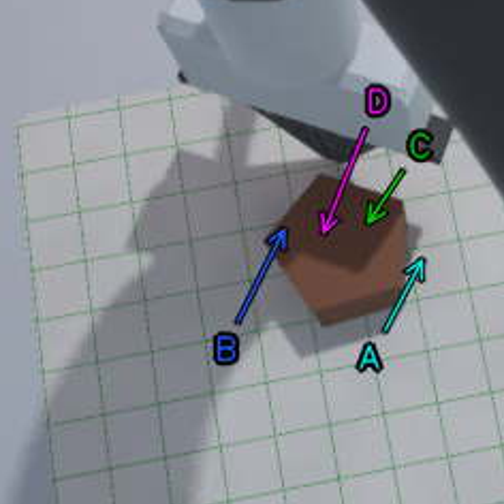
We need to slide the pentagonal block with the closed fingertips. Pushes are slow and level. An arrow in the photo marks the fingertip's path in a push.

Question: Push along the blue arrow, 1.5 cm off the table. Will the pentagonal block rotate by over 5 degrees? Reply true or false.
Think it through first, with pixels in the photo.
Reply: The push goes from (237, 321) to (283, 230).
In the photo, it goes mostly up.
The center of mass is at (344, 252).
The push's line passes left of the center of mass.
Pushing up, left of the center of mass, turns it clockwise.
Answer: true
